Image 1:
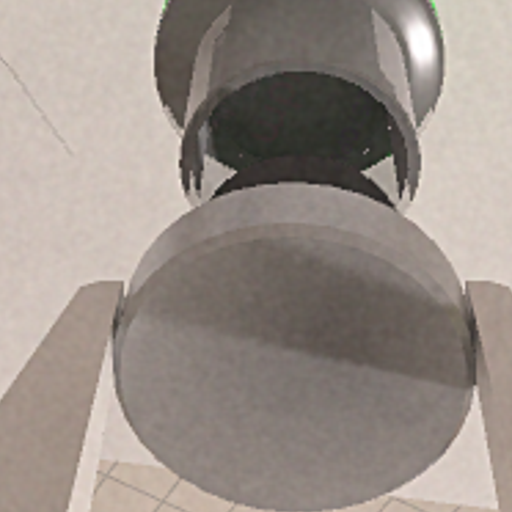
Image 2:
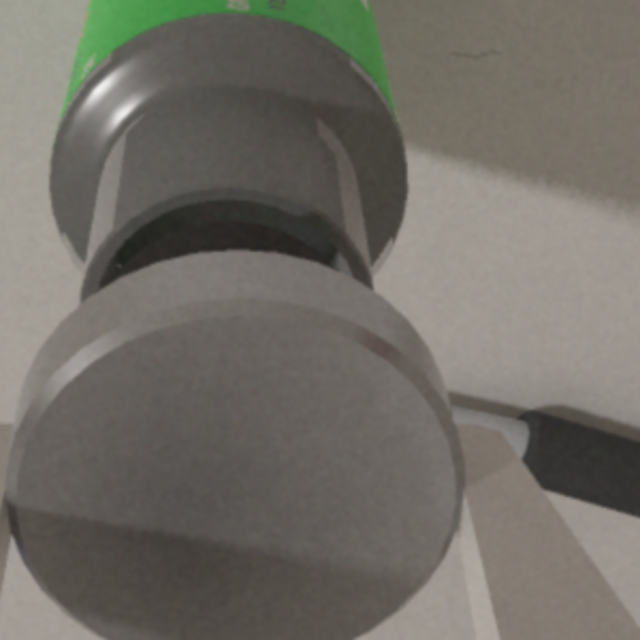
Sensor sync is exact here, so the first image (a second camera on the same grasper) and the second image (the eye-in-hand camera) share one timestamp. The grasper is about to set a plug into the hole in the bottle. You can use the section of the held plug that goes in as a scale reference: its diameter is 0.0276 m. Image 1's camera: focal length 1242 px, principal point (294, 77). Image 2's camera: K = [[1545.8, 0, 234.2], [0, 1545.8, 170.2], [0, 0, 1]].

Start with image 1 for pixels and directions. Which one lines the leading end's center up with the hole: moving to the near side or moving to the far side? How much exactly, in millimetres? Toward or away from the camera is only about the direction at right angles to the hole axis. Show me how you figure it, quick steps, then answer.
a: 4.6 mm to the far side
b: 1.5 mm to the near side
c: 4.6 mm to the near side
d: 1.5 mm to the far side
Image 1: leading end at (300, 245), hole at (300, 168)
Image 2: leading end at (226, 337), hole at (227, 317)
Let g be the gap along the axis, d the offset away from image 1's camera, and s the offset to the right in image 1
s ≈ 0.0 mm
In image 1 it looks 9.6 mm out along the axis: 0.5 g + 0.86 d = 9.6
In image 2 it looks 1.9 mm out along the axis: 0.52 g - 0.85 d + 0.02 s = 1.9
Solving: g = 11.2 mm, d = 4.6 mm
Answer: c
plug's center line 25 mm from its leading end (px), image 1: (293, 377)
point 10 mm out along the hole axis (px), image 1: (300, 209)
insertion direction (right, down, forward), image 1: [0.00, -0.44, 0.90]
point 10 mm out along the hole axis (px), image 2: (227, 369)
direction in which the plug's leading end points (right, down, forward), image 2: [-0.04, -0.44, 0.90]
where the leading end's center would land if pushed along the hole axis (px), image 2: (227, 280)
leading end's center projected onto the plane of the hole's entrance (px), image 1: (300, 198)
